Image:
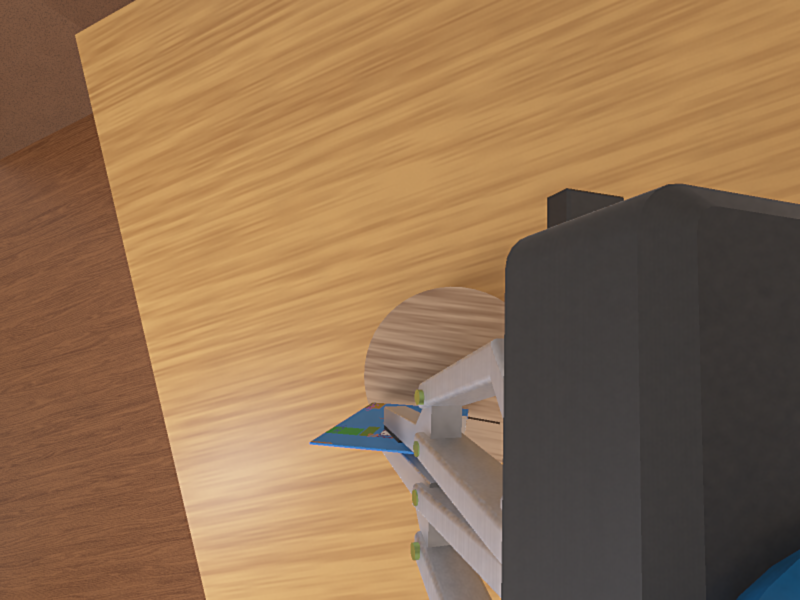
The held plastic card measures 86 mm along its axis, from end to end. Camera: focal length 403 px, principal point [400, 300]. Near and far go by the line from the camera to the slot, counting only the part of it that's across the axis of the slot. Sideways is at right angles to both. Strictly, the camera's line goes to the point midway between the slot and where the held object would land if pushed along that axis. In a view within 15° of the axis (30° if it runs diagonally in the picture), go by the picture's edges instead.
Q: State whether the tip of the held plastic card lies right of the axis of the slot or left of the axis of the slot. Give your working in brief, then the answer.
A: Tip at [419, 406], slot at [449, 414]
Gap along the axis ≈ 2.2 mm
Pushed straight in, it lands at [420, 405]
Its miss has a component of 29.8 px left
Scale that way ≈ 1.84 px/mm
Offset = 29.8 / 1.84 = 16.2 mm
So: Left
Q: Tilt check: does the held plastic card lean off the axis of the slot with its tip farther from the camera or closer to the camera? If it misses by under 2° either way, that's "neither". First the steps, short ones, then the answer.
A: If it were straight, the held plastic card would be seen about 18° from end-on
It's seen about 13° from end-on
Its back end leans 18 - 13 = 5° closer to the camera, so its tip points farther from the camera
So: Farther
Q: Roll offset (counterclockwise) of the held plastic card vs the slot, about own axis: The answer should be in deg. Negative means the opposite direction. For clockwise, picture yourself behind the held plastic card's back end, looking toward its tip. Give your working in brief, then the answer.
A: Across its tip, its midline runs from [374, 403] to [466, 409]
Matched to the slot, that would run from [375, 398] to [465, 414]
So it's rolled about 6° counterclockwise
So: 6
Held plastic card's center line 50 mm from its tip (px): [402, 426]
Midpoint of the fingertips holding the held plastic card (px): [394, 429]
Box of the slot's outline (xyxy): [403, 405, 498, 424]
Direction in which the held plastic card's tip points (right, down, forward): [0.20, 0.08, 0.98]
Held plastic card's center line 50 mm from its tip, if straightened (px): [397, 435]
